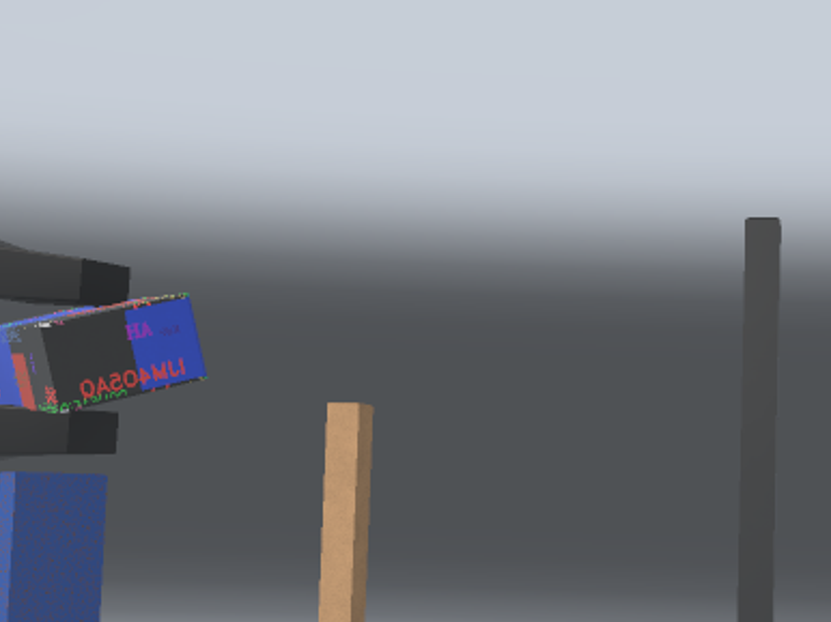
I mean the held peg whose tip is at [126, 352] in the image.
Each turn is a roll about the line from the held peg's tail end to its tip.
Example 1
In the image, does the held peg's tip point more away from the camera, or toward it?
toward

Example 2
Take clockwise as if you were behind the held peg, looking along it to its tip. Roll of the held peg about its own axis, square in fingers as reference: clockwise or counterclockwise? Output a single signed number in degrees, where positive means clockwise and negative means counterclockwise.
+17

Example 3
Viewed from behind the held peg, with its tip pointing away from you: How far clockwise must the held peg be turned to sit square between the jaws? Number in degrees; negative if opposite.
-17
